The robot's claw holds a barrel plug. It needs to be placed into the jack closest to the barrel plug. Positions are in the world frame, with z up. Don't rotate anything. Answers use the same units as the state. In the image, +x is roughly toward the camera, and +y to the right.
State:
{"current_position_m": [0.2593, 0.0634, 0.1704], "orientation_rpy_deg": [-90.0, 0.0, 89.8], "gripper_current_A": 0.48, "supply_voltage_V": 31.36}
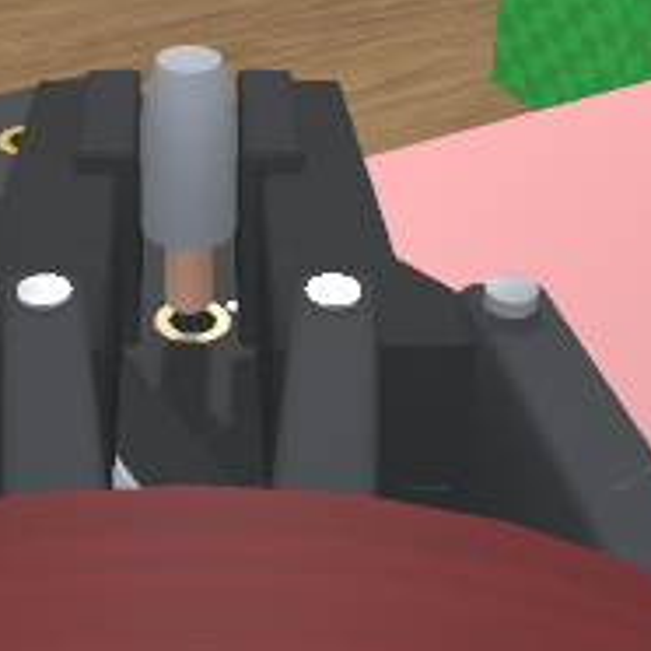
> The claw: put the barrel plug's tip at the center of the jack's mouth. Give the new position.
[0.2584, 0.0638, 0.1676]
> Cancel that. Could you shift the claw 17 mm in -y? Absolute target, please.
[0.2593, 0.0464, 0.1704]
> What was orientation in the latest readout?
[-90.0, 0.0, 89.8]
